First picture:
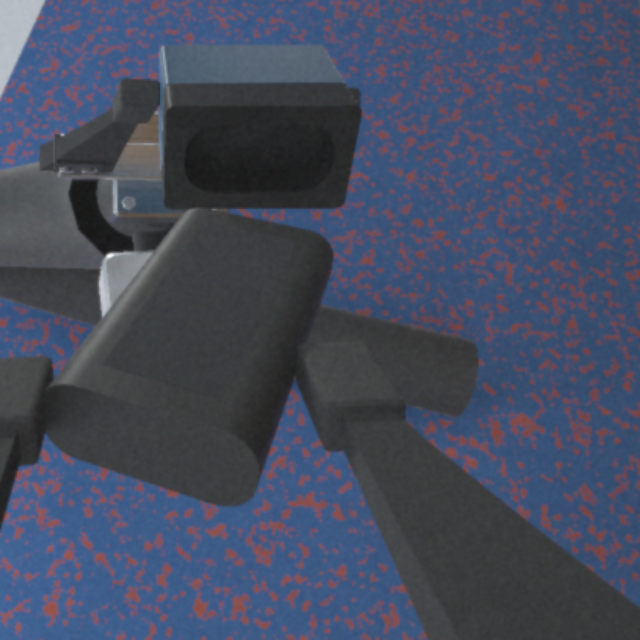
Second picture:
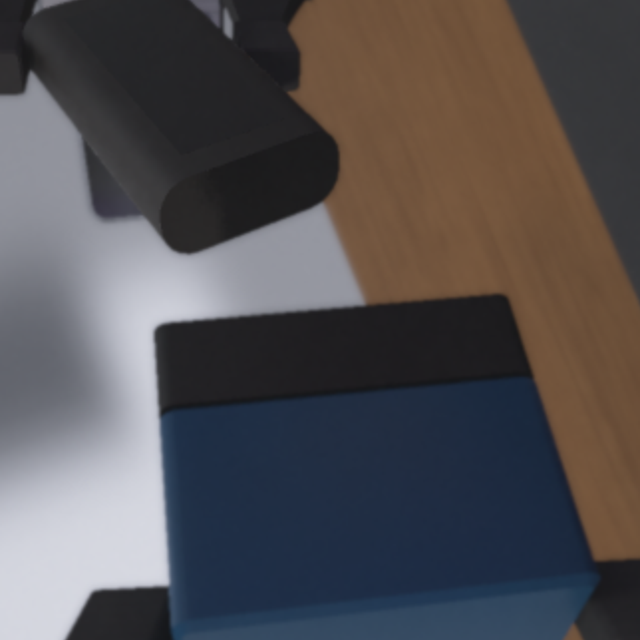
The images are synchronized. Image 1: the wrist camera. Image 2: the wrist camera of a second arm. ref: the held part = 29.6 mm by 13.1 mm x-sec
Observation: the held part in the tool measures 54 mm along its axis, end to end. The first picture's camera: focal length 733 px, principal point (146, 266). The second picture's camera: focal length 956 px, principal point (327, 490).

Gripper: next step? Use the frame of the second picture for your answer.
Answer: Tilt the held part's rear end 23 degrees right and 2 degrees to the near side, pivoting on its tip. Shift the held part 6 mm right. Then push it straight in.
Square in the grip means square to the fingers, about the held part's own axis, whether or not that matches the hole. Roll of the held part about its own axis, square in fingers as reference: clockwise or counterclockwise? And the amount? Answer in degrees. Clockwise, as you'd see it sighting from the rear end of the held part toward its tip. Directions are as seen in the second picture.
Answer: Clockwise, 5 degrees
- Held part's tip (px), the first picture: (252, 249)
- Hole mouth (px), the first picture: (259, 159)
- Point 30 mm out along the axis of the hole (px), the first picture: (281, 234)
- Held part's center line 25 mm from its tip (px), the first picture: (212, 322)
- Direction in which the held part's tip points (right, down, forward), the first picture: [0.37, -0.48, 0.80]
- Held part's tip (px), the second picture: (253, 193)
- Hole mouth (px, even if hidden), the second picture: (331, 377)
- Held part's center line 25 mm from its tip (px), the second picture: (178, 110)
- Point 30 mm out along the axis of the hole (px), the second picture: (301, 214)
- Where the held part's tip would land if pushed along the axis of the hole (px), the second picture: (281, 382)
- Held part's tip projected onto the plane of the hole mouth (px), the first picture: (230, 160)
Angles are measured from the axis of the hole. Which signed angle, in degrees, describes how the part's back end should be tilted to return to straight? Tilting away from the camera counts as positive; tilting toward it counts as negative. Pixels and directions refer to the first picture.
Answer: +12°
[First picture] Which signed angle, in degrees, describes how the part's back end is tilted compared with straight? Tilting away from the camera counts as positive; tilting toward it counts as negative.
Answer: -12°
